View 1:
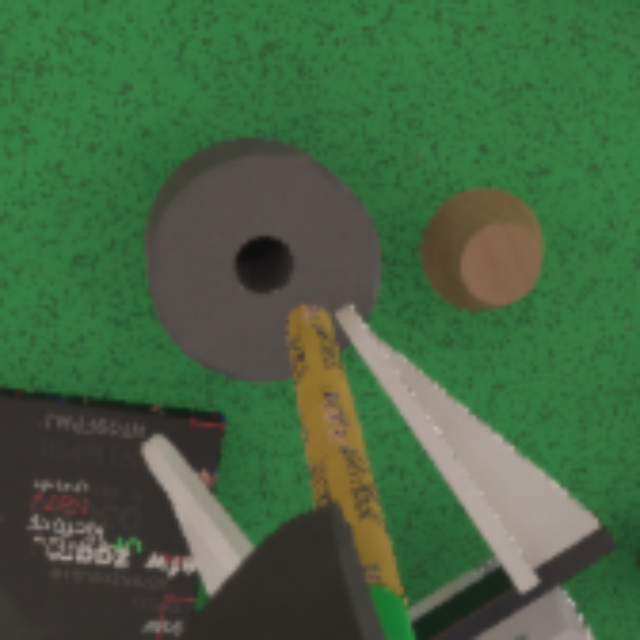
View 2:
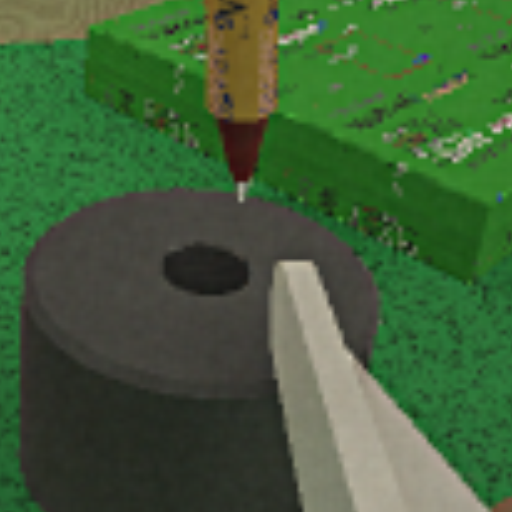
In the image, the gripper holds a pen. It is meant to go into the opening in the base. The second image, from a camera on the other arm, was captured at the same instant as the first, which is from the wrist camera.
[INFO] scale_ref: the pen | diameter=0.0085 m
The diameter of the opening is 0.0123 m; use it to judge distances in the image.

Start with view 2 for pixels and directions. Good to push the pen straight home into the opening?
No. Tilt the pen's back end 6° to the right, pivoting on its leading end. Move the pen 3.5 mm to the left and 6.6 mm further from the camera. Then slide it straight in.
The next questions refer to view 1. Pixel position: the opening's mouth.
(264, 265)
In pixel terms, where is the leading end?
(303, 303)
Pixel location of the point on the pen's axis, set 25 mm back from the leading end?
(313, 346)
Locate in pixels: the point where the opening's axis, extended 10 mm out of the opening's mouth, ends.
(270, 276)
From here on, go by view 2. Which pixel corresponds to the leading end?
(241, 200)
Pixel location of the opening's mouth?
(205, 268)
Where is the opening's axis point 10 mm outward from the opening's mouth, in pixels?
(213, 205)
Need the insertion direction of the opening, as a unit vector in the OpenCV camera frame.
[-0.04, 0.89, 0.46]
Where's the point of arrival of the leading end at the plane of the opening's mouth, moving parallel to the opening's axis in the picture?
(228, 298)
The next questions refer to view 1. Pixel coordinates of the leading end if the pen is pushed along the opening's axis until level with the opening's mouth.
(293, 285)
